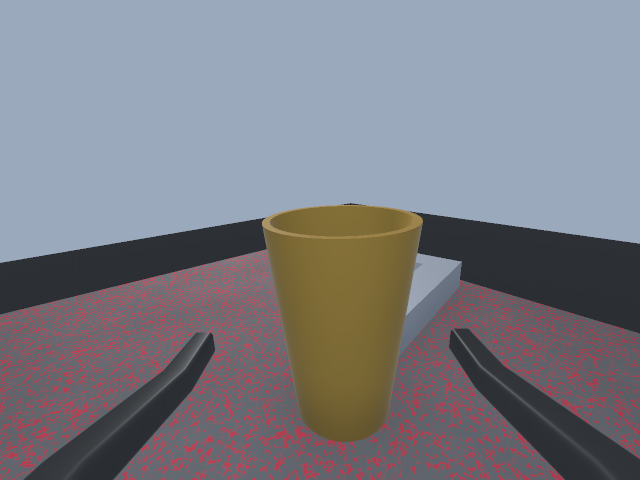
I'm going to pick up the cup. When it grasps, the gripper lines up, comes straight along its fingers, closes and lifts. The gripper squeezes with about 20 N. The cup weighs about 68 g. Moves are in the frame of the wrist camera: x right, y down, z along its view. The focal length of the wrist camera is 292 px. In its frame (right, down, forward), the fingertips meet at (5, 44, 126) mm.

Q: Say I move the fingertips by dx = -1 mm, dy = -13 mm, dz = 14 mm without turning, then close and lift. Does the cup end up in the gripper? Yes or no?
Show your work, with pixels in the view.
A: Open fingertips: (221, 305) and (433, 301)
Their height above the table: 64 mm
Way in: clear.
The fingers overlap it by 25 mm from their tips.
Width at the pads: 61 mm
Once gripped, the pads press on it about 20° from head-on.
Weight: about 68 g
Center of mass: (341, 320)
The pads can hold that.
Answer: Yes

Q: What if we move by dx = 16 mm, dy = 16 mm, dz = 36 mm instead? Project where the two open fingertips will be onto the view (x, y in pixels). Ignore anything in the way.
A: (266, 348) and (449, 346)

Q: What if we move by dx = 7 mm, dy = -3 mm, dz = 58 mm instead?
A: (258, 305) and (420, 302)
